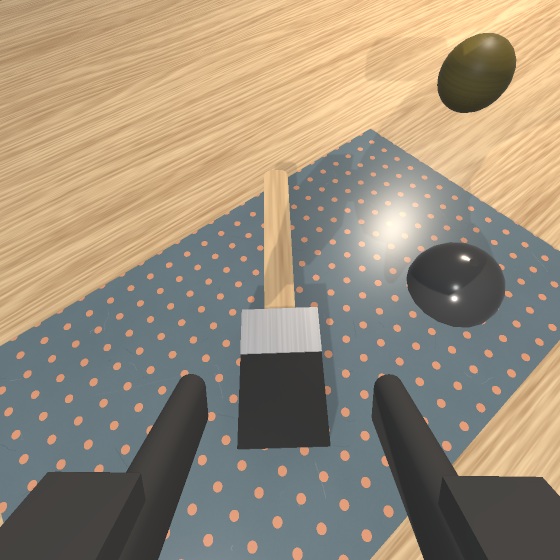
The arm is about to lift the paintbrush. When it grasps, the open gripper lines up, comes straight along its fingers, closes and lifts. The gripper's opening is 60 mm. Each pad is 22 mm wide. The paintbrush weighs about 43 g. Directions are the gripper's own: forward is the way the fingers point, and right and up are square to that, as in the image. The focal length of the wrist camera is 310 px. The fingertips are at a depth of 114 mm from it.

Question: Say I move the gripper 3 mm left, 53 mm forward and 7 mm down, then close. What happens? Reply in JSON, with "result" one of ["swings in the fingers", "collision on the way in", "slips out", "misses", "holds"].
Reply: {"result": "holds"}

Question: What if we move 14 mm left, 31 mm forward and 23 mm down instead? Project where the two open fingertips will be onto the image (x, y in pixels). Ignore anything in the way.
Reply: (198, 398) and (322, 398)
